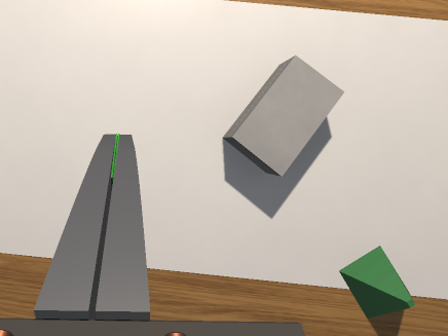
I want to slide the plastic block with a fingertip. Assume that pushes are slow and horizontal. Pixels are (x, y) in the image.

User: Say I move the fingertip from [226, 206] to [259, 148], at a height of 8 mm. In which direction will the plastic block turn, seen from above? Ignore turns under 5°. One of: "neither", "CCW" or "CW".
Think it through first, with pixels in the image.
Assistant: In the image, it goes mostly up.
The center of mass is at [280, 116].
The push's line passes through the center of mass.
Pushing up, through the center of mass, slides it with almost no turn.
Answer: neither
